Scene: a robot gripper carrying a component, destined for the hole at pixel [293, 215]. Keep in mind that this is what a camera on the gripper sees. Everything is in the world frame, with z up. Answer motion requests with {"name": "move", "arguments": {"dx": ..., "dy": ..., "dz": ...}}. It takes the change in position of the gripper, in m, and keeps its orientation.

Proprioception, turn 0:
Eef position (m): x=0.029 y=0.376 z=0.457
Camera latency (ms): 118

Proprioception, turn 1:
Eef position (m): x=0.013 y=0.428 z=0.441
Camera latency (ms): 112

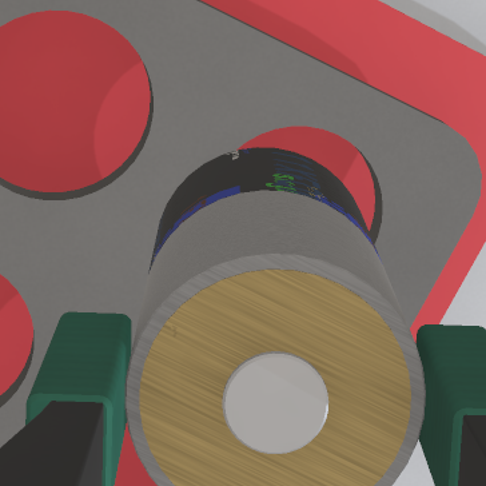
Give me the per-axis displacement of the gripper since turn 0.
x=-0.016 y=0.052 z=-0.016
